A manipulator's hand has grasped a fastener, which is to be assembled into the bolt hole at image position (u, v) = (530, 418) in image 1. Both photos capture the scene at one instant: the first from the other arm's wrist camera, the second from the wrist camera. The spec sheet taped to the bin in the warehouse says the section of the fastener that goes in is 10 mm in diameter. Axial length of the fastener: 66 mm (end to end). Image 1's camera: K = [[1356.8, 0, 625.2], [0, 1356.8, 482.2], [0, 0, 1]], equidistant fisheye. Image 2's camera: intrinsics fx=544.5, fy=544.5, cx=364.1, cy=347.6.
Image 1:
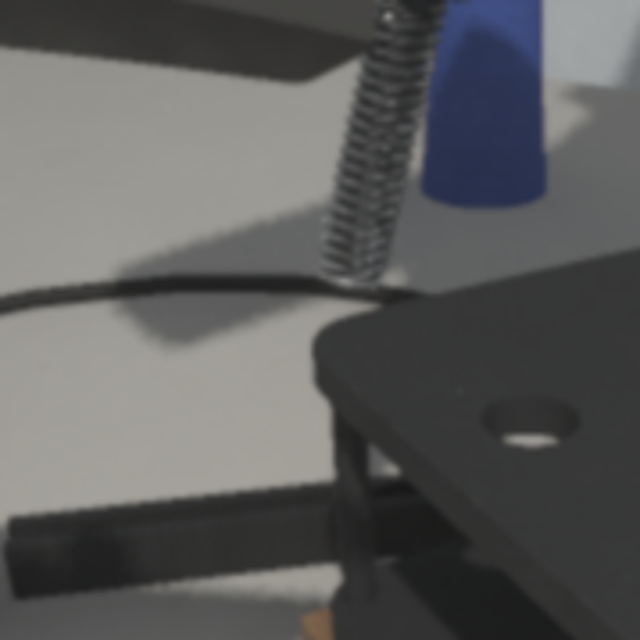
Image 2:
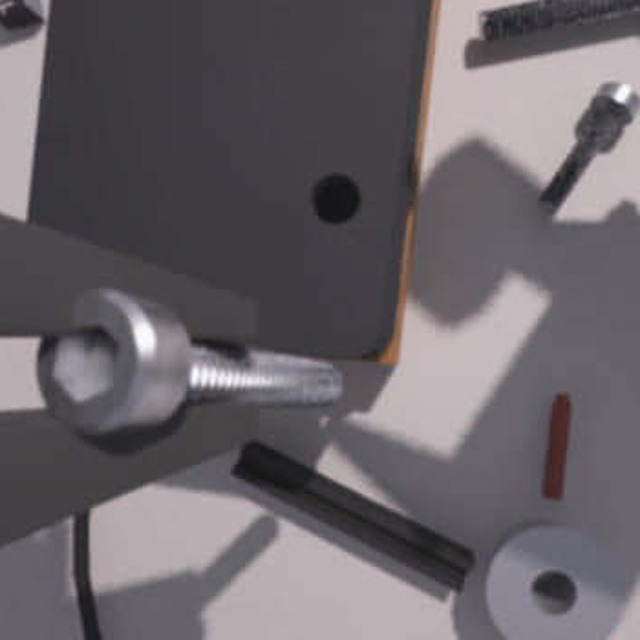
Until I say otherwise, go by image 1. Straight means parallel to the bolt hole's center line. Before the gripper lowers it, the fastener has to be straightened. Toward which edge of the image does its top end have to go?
Left
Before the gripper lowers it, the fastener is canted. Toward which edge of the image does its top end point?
Right
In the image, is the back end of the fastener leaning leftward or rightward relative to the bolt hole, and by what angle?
Rightward, 12.7°
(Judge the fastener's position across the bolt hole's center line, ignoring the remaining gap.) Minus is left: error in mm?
-22.1 mm
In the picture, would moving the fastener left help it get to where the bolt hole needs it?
No
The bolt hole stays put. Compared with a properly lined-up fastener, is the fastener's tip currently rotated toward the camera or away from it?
The tip is rotated 1.6° toward the camera.
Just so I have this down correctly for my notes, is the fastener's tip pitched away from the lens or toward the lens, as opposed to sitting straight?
Toward
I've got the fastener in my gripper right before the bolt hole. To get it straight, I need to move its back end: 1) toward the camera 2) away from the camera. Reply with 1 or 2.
1
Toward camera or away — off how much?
35.3 mm away from the camera.
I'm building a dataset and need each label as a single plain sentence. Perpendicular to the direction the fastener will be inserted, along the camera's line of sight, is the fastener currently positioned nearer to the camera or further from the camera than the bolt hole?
It is positioned further from the camera.
